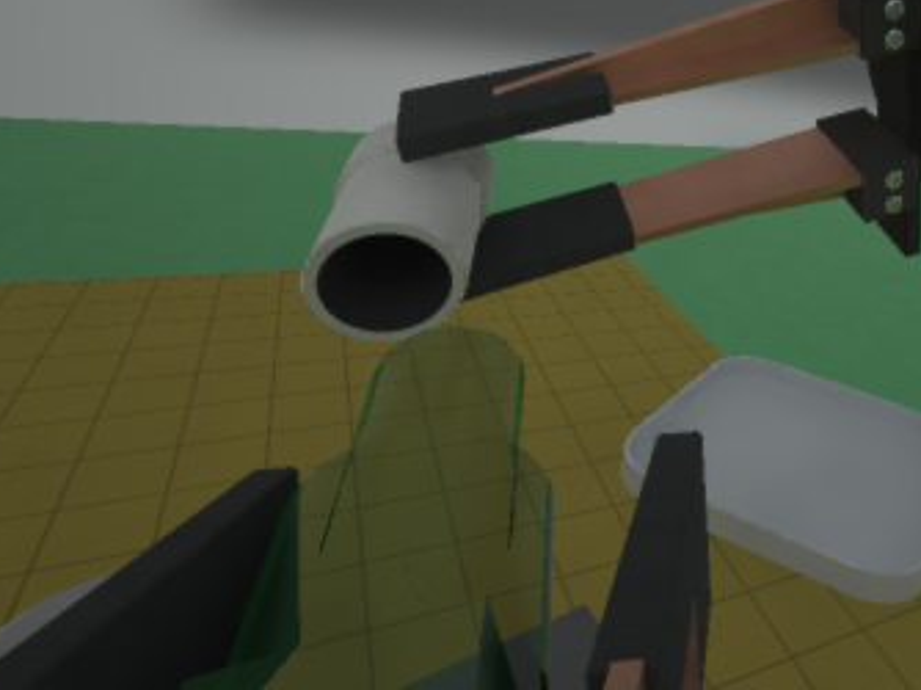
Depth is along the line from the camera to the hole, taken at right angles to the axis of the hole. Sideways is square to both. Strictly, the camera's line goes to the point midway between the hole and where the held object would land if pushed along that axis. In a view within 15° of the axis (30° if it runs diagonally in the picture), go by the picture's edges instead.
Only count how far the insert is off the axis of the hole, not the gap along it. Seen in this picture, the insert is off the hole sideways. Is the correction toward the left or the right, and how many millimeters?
Toward the left, 14.5 mm

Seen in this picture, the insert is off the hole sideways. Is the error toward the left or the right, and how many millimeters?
Toward the right, 14.5 mm
